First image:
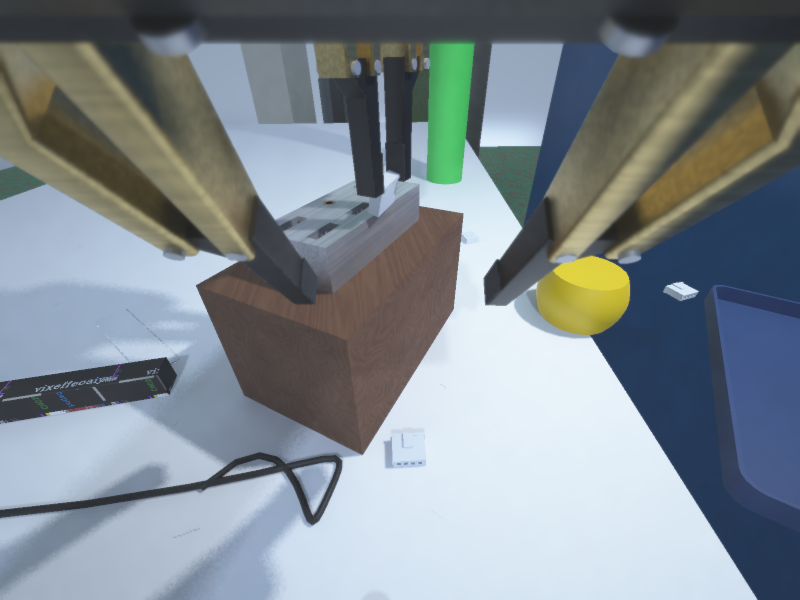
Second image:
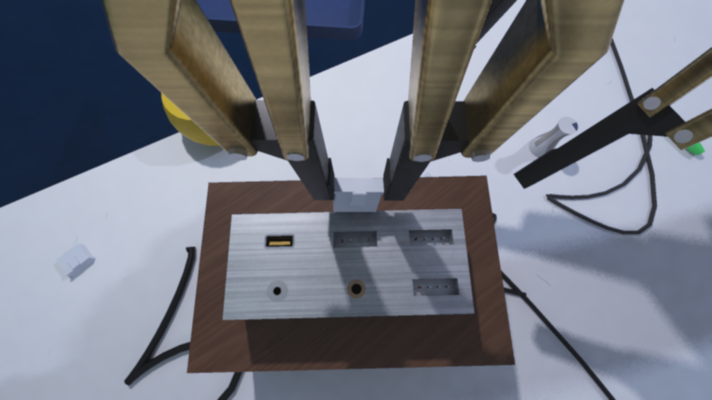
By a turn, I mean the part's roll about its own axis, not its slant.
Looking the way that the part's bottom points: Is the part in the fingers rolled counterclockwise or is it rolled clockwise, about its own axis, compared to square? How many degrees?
4° counterclockwise
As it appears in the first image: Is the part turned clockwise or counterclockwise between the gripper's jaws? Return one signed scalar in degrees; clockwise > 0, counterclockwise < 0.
-4
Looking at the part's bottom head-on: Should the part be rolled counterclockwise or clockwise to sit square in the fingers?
Counterclockwise
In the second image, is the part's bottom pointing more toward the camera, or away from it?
Away
